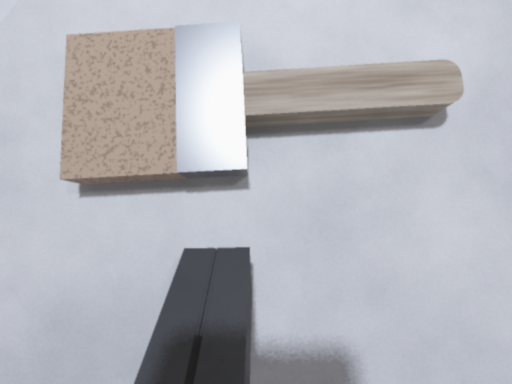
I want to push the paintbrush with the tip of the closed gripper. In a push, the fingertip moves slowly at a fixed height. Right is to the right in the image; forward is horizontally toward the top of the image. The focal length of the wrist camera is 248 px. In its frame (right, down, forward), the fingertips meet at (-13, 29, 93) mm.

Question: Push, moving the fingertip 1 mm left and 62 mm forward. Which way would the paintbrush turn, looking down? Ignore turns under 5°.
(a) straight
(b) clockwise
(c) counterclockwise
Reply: a
